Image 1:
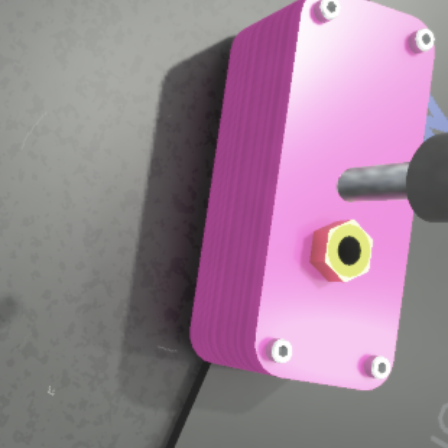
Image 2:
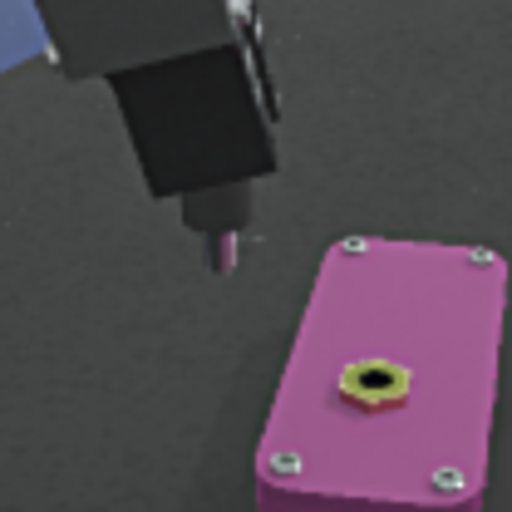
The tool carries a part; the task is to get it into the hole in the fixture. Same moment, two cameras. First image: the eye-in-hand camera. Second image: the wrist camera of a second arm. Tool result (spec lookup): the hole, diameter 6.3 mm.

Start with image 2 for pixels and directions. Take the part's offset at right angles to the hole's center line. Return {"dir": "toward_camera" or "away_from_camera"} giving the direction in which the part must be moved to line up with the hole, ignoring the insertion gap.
{"dir": "toward_camera"}

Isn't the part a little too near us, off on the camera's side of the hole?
No

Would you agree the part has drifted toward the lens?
No

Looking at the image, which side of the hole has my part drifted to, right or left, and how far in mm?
Left, 27 mm

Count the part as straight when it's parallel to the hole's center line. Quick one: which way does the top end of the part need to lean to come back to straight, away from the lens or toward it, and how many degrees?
Away from the lens, 6°
